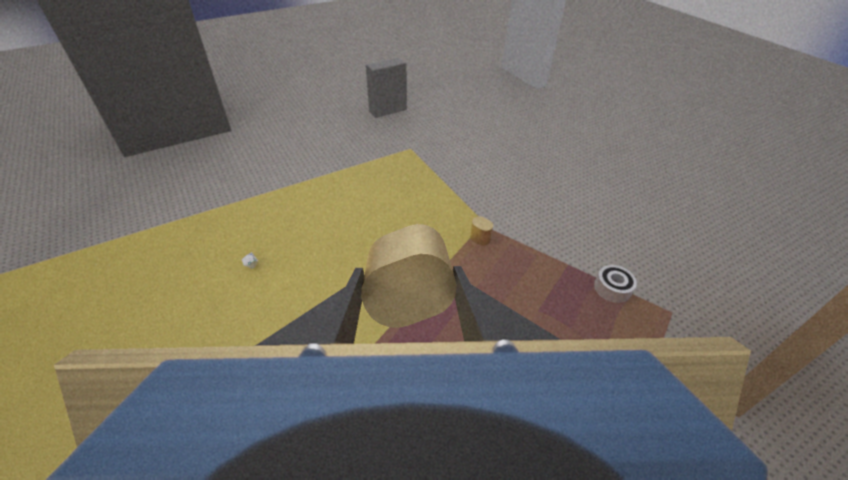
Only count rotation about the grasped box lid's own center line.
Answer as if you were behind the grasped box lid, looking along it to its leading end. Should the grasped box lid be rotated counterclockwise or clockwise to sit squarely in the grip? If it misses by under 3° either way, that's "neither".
clockwise

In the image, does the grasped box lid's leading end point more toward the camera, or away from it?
away

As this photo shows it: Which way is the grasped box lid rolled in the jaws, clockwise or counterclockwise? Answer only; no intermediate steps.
counterclockwise

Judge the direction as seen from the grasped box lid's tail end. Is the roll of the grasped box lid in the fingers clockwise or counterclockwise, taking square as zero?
counterclockwise

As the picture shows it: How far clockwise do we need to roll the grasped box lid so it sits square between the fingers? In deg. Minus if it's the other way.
21
